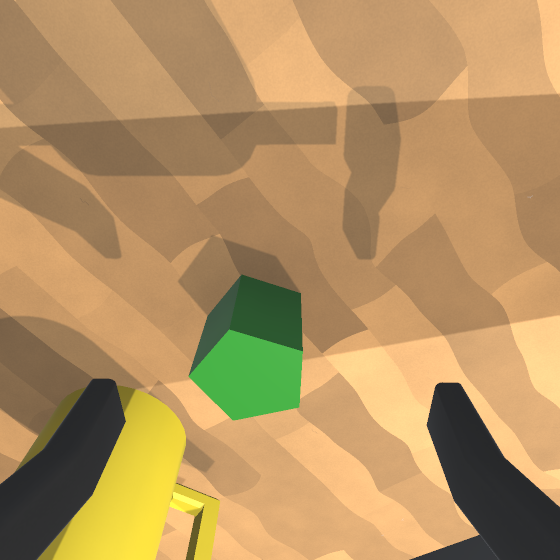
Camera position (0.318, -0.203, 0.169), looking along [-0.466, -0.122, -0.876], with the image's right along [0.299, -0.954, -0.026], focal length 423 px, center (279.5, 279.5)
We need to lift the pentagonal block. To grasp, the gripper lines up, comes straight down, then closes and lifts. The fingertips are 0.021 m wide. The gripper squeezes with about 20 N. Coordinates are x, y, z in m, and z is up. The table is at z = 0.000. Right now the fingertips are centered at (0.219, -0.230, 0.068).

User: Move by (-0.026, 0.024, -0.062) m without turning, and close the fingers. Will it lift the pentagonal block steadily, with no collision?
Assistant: Yes.
